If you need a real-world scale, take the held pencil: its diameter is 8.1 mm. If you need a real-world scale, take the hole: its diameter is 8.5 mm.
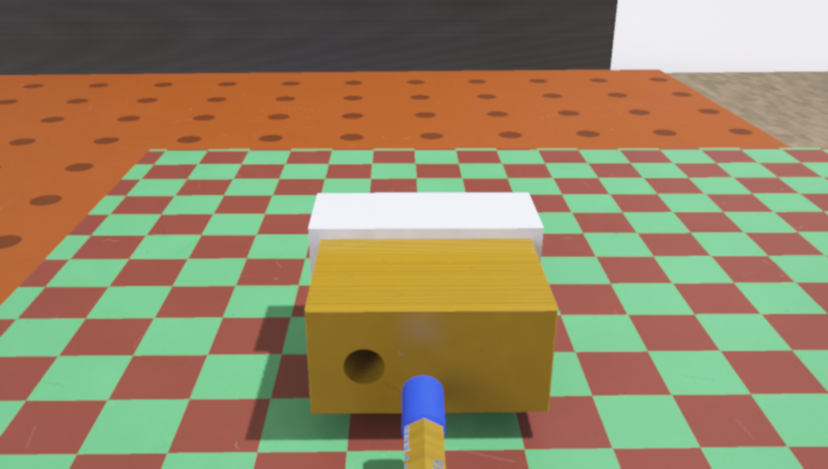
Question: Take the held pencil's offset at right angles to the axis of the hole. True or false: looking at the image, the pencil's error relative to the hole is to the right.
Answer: True
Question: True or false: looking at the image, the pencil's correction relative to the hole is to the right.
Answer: False
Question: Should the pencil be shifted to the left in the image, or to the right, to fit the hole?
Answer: It should be shifted to the left.
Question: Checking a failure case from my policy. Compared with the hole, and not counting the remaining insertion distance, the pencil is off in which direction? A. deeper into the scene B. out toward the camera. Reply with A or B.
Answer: A
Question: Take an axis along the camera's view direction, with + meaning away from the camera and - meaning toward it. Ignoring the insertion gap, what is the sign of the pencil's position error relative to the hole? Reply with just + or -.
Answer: +
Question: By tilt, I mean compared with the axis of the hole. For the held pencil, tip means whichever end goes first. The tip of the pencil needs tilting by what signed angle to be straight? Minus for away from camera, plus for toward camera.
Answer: -3.3°
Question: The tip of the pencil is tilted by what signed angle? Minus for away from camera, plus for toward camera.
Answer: +3.3°
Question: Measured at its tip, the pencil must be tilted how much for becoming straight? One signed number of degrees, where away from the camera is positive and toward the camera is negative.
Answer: +3.3°
